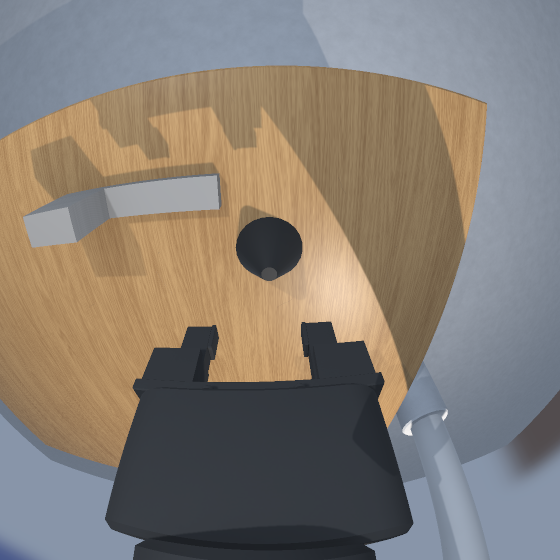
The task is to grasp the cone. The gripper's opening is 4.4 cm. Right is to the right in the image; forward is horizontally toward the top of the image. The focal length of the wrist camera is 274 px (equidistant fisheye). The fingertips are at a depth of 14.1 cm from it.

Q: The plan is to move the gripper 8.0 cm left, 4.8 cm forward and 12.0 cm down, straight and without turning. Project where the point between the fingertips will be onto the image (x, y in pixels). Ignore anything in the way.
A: [171, 192]

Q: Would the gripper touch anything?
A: Yes.
